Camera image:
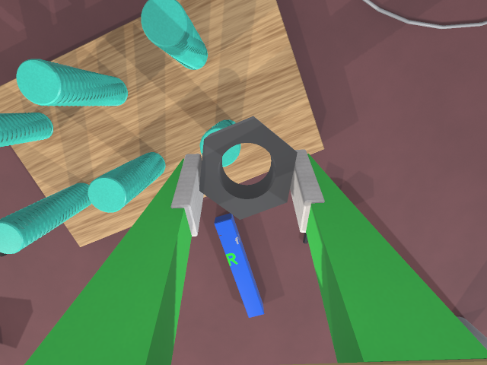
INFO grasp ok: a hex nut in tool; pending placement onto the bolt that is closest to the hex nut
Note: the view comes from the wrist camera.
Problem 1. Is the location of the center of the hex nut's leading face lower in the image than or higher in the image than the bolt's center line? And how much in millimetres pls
3.1 mm lower

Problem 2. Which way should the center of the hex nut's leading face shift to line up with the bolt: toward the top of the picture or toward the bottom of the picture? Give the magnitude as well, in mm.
3.1 mm up

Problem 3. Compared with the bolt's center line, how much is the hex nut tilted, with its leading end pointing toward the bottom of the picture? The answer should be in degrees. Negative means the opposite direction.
0
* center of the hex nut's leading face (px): (246, 161)
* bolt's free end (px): (219, 147)
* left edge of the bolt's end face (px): (201, 147)
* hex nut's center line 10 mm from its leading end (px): (246, 167)
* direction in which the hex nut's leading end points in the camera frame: [0.00, -0.29, 0.96]

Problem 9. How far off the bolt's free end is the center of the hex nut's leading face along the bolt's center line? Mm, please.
Unclear from nearly end-on: about 12 to 25 mm. A look from the side would settle it.
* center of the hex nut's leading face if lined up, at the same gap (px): (216, 154)
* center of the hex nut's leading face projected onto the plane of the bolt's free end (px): (245, 153)
